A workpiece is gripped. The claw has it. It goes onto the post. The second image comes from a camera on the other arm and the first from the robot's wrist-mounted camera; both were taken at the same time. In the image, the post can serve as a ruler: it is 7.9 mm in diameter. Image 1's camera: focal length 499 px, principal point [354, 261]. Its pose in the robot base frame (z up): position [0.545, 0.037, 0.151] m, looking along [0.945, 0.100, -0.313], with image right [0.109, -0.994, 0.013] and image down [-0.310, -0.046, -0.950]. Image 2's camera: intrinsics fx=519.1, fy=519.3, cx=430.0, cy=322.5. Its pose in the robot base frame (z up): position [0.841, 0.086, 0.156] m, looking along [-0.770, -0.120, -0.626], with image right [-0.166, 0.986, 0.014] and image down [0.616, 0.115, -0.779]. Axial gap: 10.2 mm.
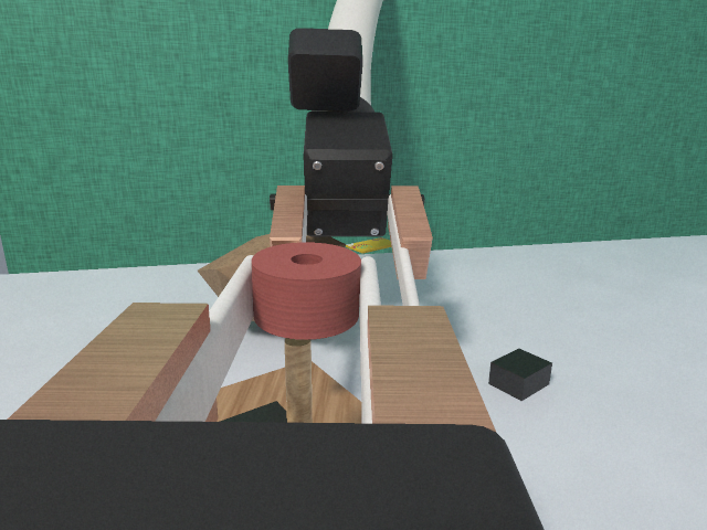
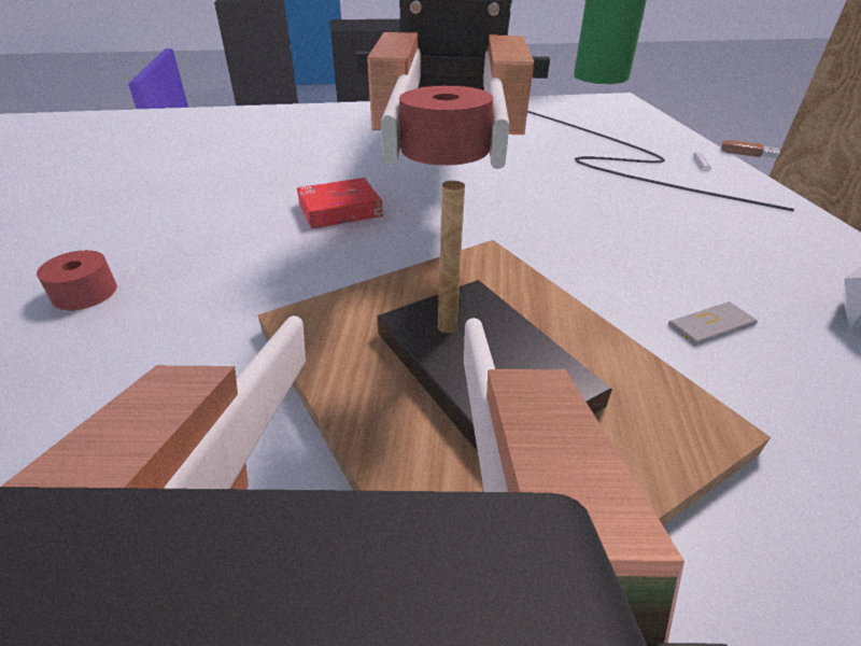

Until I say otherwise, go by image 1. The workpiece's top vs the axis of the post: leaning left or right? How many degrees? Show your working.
Bottom at [306, 314]
10 mm back along its center line: [306, 281]
If it were straight, that would be at [306, 281]
The difference has a component of 0.7 px right
At about 3.66 px/mm, that's 0.7 / 3.66 = 0.2 mm
Its top leans asin(0.2 / 10) = 1° that way, so its bottom points left
Answer: Right, 1 degree
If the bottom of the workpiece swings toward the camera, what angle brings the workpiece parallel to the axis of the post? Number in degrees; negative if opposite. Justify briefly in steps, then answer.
If it were straight, the workpiece would be seen about 66° from end-on
It's seen about 64° from end-on
Its top leans 66 - 64 = 2° toward the camera, so its bottom points away from the camera
Answer: +2
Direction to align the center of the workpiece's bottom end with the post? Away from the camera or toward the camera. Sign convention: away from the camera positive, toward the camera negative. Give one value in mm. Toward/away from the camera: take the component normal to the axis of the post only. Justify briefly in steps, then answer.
Image 1: bottom at [306, 314], post at [297, 340]
Image 2: bottom at [445, 150], post at [453, 185]
Let g be the gap along the axis, d the offset away from image 1's camera, and s the offset to the right in image 1
s ≈ 2.7 mm
In image 1 it looks 6.9 mm out along the axis: 0.89 g + 0.46 d = 6.9
In image 2 it looks 11.1 mm out along the axis: 0.91 g - 0.4 d - 0.04 s = 11.1
Solving: g = 10.2 mm, d = -4.8 mm
Answer: +4.8
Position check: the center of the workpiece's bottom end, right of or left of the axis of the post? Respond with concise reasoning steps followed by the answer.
Bottom at [306, 314], post at [297, 340]
Gap along the axis ≈ 10.2 mm
Pushed straight on, it lands at [307, 347]
Its miss has a component of 9.5 px right
Scale that way ≈ 3.45 px/mm
Offset = 9.5 / 3.45 = 2.8 mm
Answer: Right
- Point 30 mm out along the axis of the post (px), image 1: [295, 242]
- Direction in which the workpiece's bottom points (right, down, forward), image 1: [-0.04, 0.94, 0.34]
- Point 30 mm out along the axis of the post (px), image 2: [457, 90]
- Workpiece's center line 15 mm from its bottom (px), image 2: [445, 102]
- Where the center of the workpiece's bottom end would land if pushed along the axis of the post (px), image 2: [444, 179]
